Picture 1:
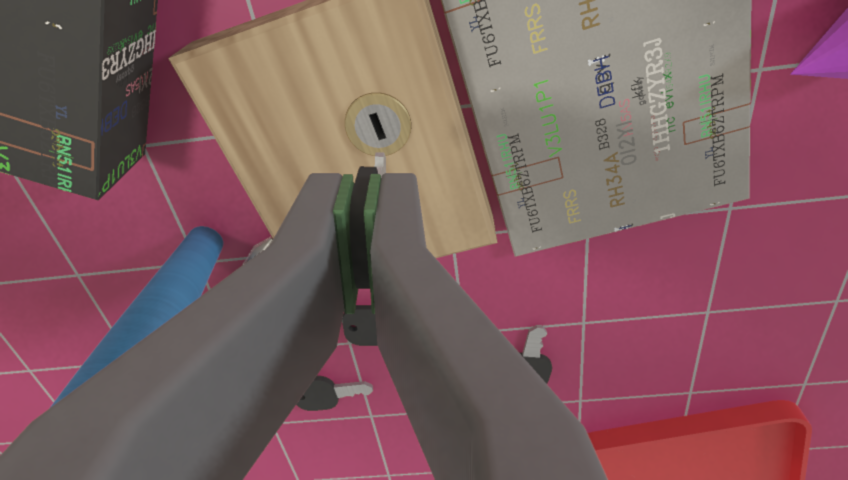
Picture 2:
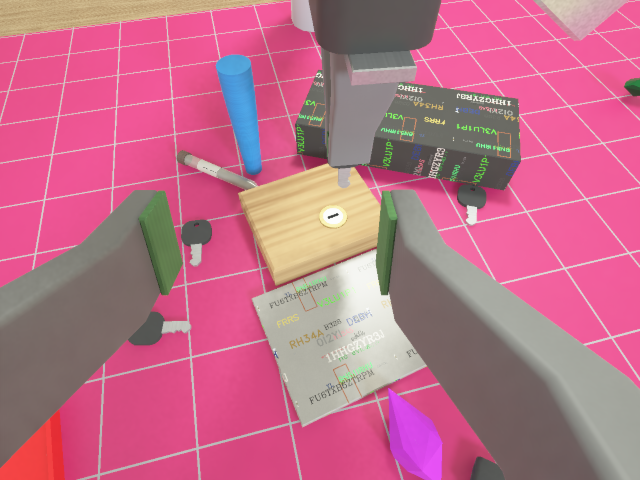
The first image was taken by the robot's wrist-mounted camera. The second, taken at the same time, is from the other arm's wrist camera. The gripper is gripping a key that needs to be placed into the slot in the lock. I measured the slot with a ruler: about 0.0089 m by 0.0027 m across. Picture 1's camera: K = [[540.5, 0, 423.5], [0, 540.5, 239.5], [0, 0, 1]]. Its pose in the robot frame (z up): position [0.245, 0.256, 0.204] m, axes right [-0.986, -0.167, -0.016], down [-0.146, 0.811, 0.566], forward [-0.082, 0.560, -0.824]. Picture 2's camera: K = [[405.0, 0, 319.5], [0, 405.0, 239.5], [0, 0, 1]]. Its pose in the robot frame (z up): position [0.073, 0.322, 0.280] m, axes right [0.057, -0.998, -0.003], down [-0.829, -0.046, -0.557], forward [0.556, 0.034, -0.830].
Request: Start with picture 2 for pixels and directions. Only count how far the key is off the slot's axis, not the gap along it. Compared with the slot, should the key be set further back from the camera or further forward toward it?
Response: Further back

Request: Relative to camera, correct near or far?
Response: Far

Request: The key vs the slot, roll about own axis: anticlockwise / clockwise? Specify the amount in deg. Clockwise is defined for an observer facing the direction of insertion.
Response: clockwise, 18 degrees

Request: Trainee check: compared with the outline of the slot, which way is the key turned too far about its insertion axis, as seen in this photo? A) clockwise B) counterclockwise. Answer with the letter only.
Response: A

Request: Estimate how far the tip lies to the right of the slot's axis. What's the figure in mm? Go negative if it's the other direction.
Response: 6

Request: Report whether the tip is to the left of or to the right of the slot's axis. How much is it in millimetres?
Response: right, 6 mm

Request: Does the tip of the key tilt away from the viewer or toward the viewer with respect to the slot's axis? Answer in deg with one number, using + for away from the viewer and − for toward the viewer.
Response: -1
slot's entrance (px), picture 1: [377, 126]
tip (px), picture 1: [381, 161]
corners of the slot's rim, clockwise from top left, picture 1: [368, 114], [376, 112], [386, 138], [378, 140]
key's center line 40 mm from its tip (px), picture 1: [360, 258]
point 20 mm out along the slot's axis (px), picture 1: [371, 154]
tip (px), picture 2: [344, 187]
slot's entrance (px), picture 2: [333, 216]
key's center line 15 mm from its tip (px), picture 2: [344, 170]
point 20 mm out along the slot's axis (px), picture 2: [333, 198]
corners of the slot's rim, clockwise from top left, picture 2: [326, 216], [337, 212], [339, 215], [328, 219]
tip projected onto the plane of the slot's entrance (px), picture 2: [341, 220]
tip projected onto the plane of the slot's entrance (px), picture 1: [391, 108]
